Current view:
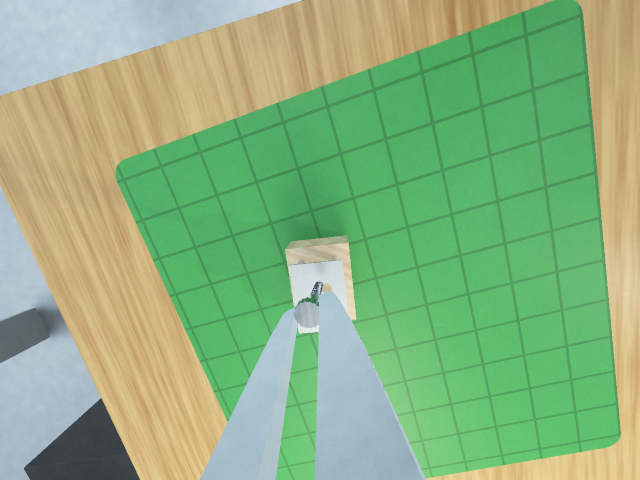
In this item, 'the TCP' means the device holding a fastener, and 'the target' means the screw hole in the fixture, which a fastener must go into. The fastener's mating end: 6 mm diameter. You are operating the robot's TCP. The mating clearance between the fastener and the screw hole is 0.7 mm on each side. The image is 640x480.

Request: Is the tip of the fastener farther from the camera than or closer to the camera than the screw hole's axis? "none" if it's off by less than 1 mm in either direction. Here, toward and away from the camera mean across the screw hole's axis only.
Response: Closer

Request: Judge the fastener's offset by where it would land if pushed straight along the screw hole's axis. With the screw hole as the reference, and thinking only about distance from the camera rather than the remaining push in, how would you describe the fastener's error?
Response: Closer to the camera than the target

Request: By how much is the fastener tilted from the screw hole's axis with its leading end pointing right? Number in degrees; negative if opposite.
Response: 5

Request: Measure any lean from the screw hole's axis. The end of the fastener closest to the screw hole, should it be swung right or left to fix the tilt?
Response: It should be swung left.
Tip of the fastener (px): (319, 285)
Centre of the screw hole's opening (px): (326, 288)
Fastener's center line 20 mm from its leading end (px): (314, 298)
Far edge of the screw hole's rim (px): (326, 293)
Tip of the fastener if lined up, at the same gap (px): (326, 296)
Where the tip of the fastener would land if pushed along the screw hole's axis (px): (320, 277)
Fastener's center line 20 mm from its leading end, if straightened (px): (317, 299)
